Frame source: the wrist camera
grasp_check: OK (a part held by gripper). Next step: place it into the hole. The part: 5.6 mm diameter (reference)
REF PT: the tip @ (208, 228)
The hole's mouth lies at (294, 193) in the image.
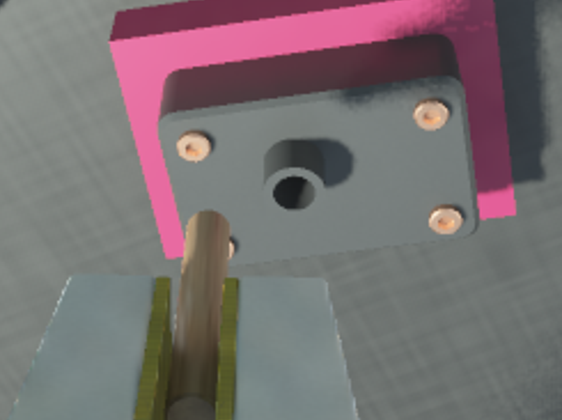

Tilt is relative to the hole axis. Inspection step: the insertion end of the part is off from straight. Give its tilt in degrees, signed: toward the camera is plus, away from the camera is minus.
-12°

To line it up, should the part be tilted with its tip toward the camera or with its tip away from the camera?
Tilt it 12° with its tip toward the camera.

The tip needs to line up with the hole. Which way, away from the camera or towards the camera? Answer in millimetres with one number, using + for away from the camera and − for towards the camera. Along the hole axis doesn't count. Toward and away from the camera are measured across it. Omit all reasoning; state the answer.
11.9

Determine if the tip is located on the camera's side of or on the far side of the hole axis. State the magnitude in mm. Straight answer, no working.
Camera's side, 11.9 mm

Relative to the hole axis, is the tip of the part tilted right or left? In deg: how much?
0°
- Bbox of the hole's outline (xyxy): [273, 176, 315, 210]
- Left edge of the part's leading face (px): (187, 228)
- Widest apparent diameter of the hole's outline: 43 px
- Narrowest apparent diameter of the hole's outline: 34 px
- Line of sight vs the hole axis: 37°
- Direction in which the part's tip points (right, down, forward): [0.01, -0.27, 0.96]
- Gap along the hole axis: 23.7 mm
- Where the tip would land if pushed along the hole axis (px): (216, 124)
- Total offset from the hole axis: 16.7 mm
